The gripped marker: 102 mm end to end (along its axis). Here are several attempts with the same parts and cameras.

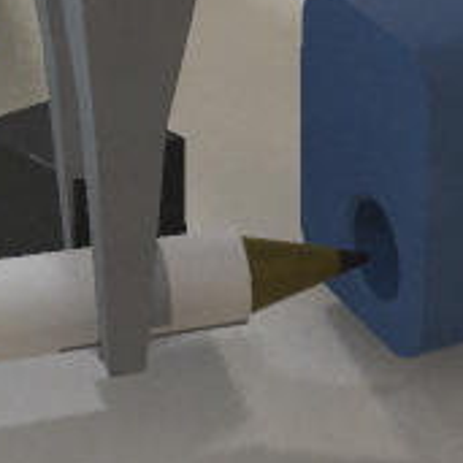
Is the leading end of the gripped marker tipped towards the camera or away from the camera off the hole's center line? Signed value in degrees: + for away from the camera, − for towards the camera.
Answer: -7

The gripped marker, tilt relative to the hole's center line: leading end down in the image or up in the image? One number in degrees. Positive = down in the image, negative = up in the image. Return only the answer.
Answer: 5
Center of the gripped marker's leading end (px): [367, 257]
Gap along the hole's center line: 3.0 mm

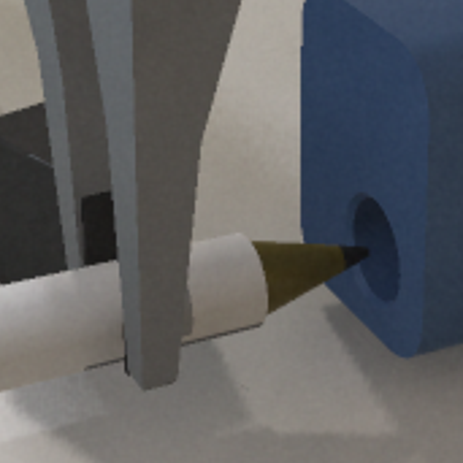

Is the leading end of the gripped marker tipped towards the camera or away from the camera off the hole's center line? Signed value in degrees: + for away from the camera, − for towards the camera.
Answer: 0

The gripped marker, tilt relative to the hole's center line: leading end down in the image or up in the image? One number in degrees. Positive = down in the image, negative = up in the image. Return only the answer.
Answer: 0
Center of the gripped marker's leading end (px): [367, 251]
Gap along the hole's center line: 0.7 mm

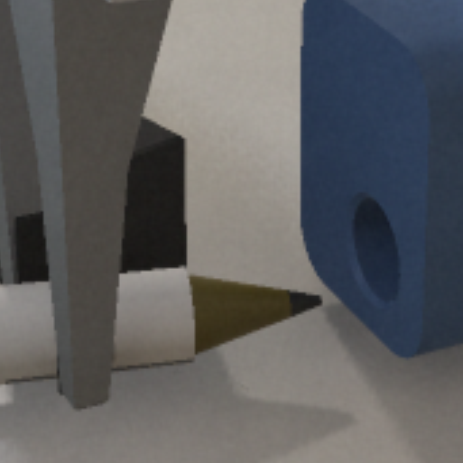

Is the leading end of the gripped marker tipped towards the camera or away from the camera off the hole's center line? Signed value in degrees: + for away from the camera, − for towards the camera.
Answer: -13

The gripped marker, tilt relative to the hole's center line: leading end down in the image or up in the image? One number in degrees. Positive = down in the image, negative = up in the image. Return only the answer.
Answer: 7
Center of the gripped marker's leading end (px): [320, 300]
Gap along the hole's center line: 9.1 mm

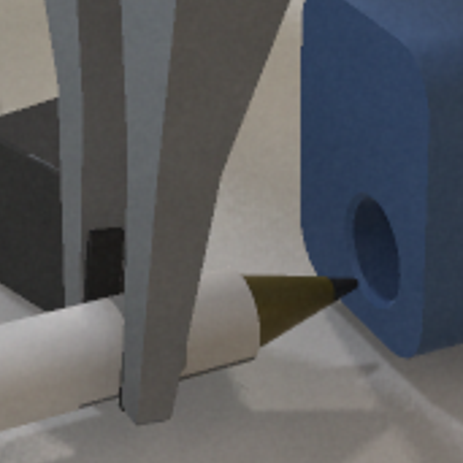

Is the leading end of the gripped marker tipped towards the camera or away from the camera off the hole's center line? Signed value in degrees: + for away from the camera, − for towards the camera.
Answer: 2

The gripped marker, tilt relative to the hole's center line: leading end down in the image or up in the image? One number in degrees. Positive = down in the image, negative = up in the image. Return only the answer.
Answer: -1
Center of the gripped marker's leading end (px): [356, 282]
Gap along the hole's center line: 2.7 mm

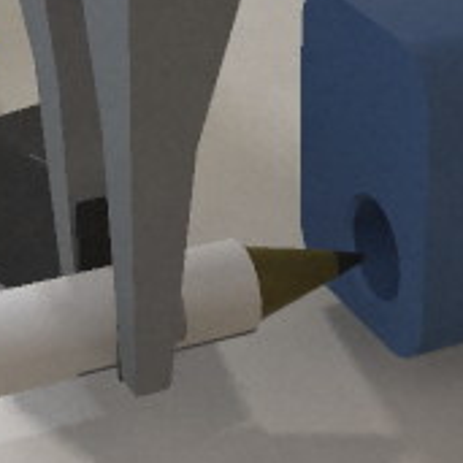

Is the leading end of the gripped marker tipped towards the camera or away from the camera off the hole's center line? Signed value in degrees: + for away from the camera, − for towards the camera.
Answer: 0

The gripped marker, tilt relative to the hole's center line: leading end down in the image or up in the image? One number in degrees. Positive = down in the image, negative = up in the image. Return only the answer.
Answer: 0
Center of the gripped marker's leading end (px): [361, 256]
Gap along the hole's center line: 1.9 mm

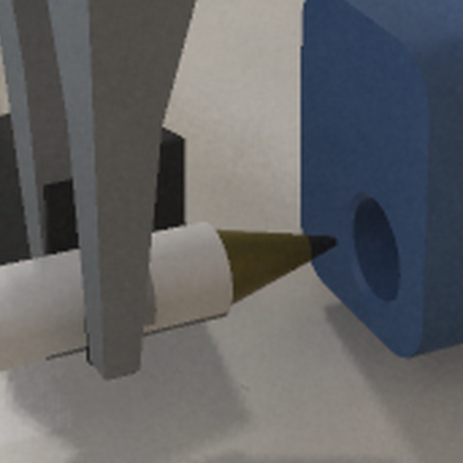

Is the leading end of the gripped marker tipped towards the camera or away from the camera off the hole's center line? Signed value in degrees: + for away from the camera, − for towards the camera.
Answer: 0

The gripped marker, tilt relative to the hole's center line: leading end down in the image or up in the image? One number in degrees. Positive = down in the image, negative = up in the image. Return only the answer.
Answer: 0
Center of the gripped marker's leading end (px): [335, 241]
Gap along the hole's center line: 6.2 mm

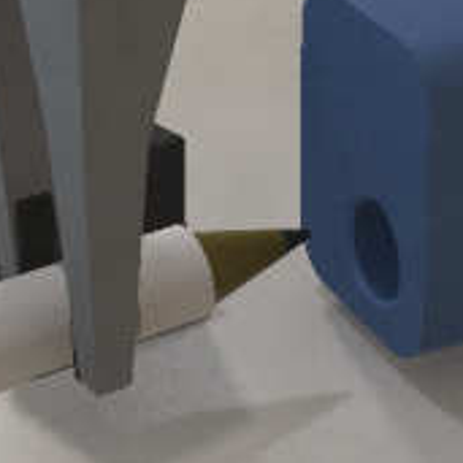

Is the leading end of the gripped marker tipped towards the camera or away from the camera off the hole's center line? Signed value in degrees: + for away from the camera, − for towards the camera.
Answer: 4

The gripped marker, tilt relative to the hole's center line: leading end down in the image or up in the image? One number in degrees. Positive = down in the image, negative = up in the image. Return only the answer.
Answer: -5
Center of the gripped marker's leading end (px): [308, 233]
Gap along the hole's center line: 11.4 mm

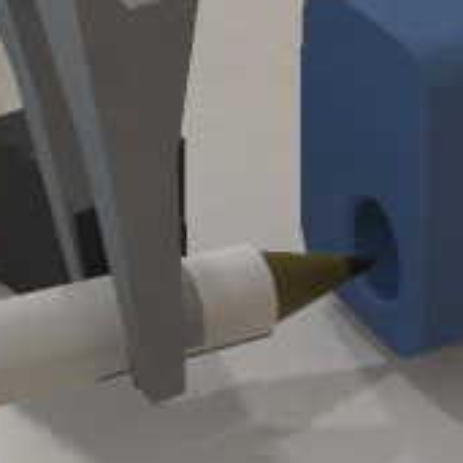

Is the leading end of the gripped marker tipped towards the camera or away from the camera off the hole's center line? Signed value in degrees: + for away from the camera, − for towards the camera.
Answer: 4
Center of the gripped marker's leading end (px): [370, 261]
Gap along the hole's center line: 0.2 mm
